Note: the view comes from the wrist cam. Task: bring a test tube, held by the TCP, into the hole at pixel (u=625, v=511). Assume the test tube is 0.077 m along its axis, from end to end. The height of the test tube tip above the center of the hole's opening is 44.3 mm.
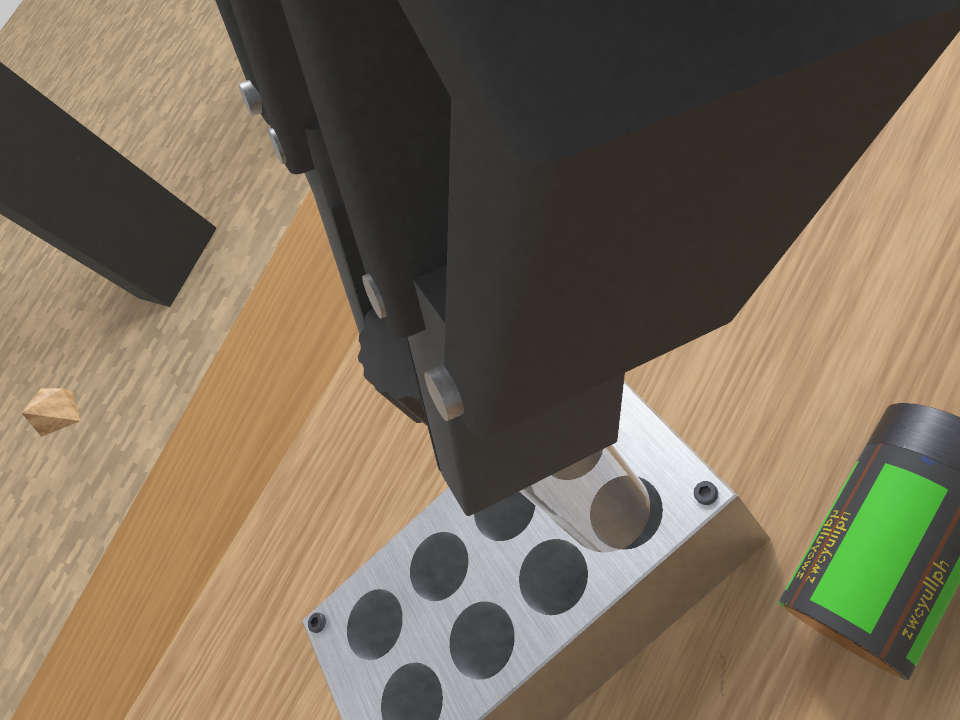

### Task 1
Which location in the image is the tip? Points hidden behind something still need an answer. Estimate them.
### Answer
(608, 510)

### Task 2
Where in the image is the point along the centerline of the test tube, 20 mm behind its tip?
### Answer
(575, 476)

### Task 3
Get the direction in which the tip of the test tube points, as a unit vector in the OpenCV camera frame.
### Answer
[0.44, 0.48, 0.76]

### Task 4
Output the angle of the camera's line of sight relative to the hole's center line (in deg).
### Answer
25.7°

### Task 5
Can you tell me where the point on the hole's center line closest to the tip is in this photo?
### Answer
(558, 454)

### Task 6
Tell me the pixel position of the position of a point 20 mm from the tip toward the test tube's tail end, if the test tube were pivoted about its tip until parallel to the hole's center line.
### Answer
(570, 479)

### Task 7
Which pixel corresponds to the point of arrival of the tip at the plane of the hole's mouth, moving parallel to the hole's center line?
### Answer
(670, 561)

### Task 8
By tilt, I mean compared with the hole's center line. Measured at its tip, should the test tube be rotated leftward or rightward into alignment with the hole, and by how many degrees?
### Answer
Rightward, 2.9°

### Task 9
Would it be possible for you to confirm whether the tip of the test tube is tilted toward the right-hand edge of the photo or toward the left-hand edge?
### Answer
It is tilted toward the left-hand edge.

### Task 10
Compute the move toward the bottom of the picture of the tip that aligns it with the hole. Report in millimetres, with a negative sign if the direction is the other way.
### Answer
-14.9

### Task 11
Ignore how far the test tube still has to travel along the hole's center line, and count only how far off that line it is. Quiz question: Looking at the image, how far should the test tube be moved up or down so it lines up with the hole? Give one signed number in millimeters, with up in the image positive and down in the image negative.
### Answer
+14.9 mm

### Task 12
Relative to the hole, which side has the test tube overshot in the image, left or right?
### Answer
Right

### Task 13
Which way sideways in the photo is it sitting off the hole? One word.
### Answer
right

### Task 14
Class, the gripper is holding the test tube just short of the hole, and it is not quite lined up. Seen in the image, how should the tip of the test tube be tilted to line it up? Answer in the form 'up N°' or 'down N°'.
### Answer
up 1.8°

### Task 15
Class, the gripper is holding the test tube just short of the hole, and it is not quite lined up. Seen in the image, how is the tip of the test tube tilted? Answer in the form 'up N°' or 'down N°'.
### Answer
down 1.8°

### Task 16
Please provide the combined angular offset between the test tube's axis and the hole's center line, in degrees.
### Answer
3.4°
